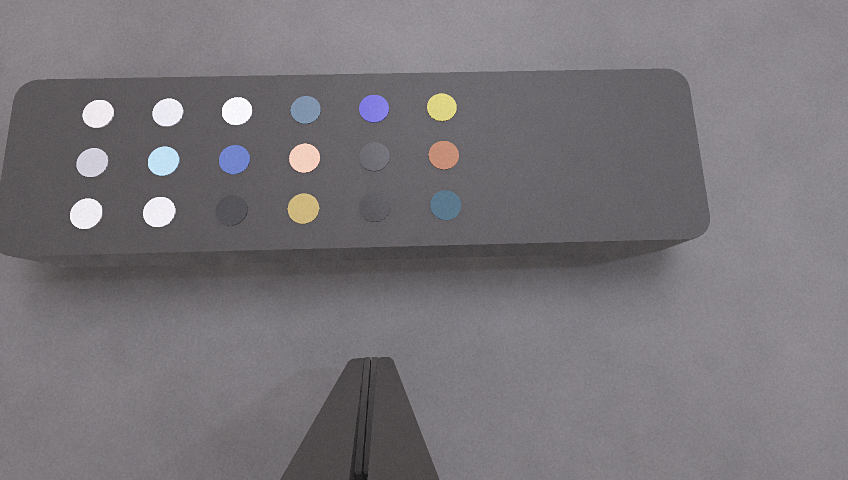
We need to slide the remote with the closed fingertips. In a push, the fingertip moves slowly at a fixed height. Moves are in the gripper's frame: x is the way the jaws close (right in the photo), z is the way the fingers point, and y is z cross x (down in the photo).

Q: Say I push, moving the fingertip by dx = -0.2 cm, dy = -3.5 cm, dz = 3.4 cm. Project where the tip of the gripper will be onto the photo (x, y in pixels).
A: [359, 158]

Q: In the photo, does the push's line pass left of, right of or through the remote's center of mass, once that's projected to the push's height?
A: Through it

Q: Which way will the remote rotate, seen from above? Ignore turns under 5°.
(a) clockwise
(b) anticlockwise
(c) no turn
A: c
